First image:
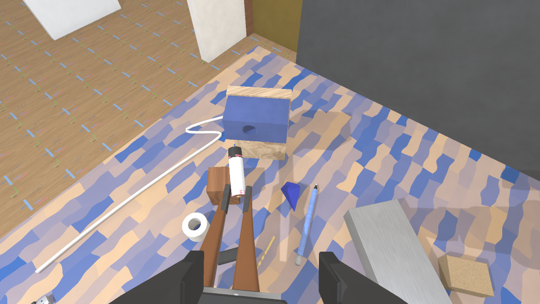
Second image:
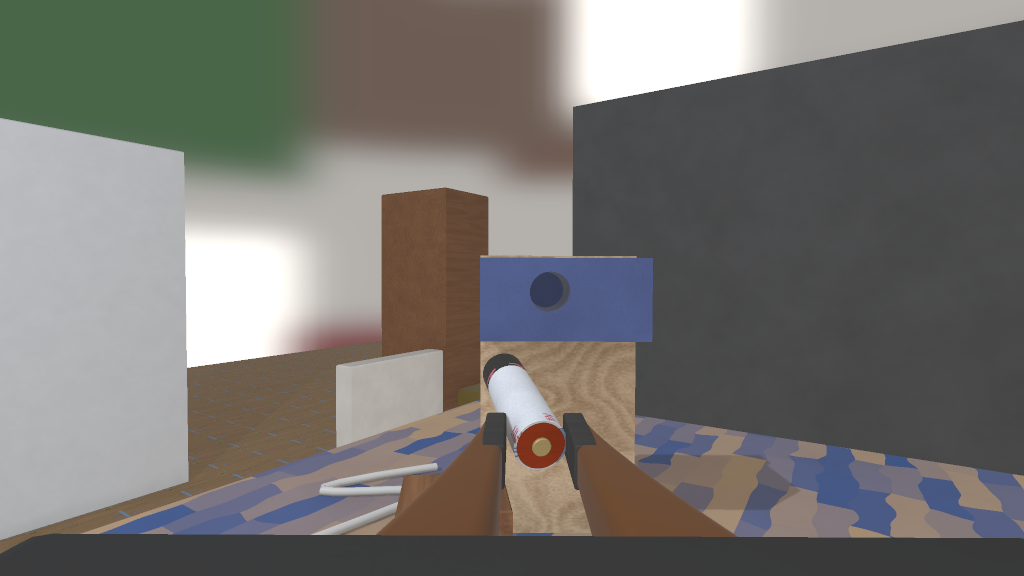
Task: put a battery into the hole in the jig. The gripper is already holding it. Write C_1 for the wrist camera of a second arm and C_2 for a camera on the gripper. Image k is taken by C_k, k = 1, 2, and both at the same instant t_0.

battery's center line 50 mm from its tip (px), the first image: (237, 184)
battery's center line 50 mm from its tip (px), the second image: (529, 424)
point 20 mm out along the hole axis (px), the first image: (247, 143)
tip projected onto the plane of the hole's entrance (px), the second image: (503, 370)
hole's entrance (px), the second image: (550, 292)
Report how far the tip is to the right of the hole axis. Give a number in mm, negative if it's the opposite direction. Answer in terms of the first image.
-14.7
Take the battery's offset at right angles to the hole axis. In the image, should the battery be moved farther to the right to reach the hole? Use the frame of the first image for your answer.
Yes
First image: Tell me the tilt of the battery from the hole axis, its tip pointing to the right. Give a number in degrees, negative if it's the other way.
-14
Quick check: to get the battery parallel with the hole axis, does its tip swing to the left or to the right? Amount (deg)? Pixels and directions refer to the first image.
right, 14°
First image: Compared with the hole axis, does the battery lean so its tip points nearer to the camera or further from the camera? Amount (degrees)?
nearer, 9°
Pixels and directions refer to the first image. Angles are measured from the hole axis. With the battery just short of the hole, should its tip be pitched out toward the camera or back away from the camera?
Back away from the camera
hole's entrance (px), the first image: (249, 130)
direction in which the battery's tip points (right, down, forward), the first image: [-0.13, -0.92, 0.37]
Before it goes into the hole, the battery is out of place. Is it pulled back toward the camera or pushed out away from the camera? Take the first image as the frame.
Pushed out
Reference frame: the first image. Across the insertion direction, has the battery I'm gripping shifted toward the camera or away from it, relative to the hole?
It has shifted away from the camera.
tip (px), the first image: (234, 149)
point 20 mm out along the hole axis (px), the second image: (553, 293)
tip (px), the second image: (502, 372)
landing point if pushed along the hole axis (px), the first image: (235, 145)
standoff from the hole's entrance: 5.7 mm
